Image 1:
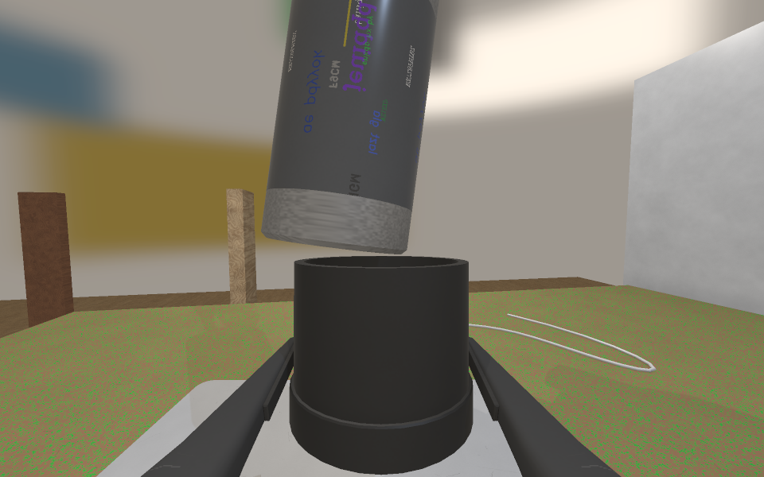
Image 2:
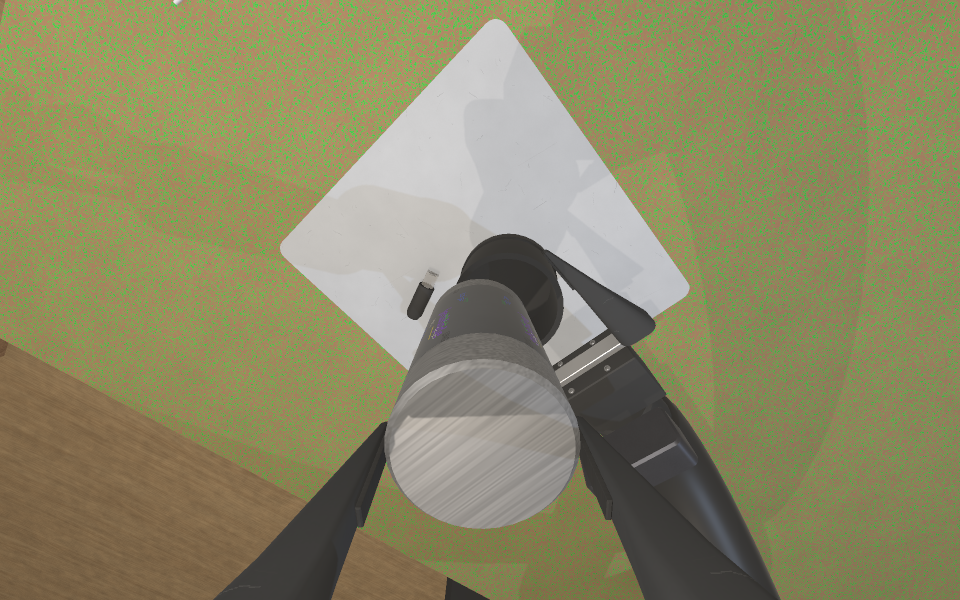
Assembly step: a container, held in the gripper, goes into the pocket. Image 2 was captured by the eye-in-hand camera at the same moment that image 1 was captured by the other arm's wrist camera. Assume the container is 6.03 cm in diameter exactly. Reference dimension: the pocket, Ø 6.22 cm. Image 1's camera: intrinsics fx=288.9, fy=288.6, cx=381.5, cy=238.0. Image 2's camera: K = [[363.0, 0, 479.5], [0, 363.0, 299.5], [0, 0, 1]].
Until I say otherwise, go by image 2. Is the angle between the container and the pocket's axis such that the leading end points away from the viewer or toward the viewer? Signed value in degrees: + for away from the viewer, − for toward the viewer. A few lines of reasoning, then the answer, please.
Leading end at (479, 325)
50 mm back along its center line: (480, 359)
If it were straight, that would be at (470, 367)
The difference has a component of 8.6 px toward the viewer
At about 1.8 px/mm, that's 8.6 / 1.8 = 4.8 mm
Its tail end leans asin(4.8 / 50) = 6° that way, so its leading end points away from the viewer
Answer: 6
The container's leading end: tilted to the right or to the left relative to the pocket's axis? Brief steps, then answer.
Leading end at (479, 325)
50 mm back along its center line: (480, 359)
If it were straight, that would be at (470, 367)
The difference has a component of 8.7 px to the right
At about 2.05 px/mm, that's 8.7 / 2.05 = 4.2 mm
Its tail end leans asin(4.2 / 50) = 5° that way, so its leading end points to the left
Answer: left
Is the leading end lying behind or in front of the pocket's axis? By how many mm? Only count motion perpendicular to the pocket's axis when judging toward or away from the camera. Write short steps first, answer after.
Image 2: leading end at (479, 325), pocket at (506, 307)
Image 1: leading end at (336, 245), pocket at (381, 260)
Let g be the gap along the axis, d the offset away from image 2's camera, and s the offset to the right in image 2
s ≈ -15.3 mm
In image 2 it looks 12.0 mm out along the axis: 0.36 g + 0.93 d + 0.09 s = 12.0
In image 1 it looks 6.3 mm out along the axis: 1.0 g - 0.05 d - 0.05 s = 6.3
Solving: g = 6.1 mm, d = 12.0 mm
Answer: 12.0 mm behind
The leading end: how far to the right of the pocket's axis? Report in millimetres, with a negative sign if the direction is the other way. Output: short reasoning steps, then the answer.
Leading end at (479, 325), pocket at (506, 307)
Gap along the axis ≈ 6.1 mm
Pushed straight in, it lands at (480, 322)
Its miss has a component of 24.4 px to the left
Scale that way ≈ 1.59 px/mm
Offset = 24.4 / 1.59 = 15.3 mm
Answer: -15.3
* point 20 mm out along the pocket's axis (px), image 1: (381, 212)
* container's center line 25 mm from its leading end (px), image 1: (343, 187)
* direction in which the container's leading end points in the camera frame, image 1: [-0.13, 0.99, -0.01]
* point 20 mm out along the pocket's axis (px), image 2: (506, 320)
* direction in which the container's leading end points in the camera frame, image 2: [-0.01, -0.26, 0.97]
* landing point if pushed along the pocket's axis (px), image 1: (336, 259)
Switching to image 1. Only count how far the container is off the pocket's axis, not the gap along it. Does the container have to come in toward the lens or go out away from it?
in
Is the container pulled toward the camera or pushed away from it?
pushed
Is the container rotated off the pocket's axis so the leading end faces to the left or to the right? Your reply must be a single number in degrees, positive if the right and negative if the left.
-7
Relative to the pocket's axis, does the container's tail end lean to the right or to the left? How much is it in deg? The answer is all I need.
7° right
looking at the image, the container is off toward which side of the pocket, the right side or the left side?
the left side
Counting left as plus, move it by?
-18.9 mm
